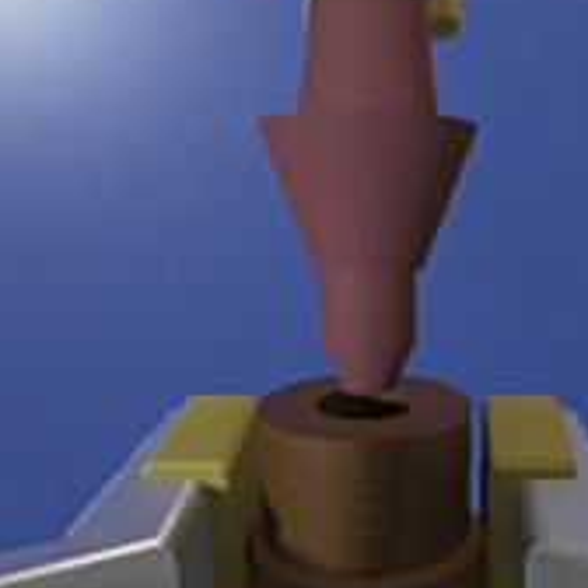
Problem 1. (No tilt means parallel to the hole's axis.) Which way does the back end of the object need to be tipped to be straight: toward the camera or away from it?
The back end needs to be tipped toward the camera.
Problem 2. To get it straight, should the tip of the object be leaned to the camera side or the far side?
Lean it 8° to the far side.
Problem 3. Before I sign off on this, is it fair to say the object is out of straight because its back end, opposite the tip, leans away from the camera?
Yes
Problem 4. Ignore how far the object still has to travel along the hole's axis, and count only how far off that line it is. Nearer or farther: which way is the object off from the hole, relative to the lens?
Farther
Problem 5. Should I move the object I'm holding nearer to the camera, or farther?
I should move it nearer.
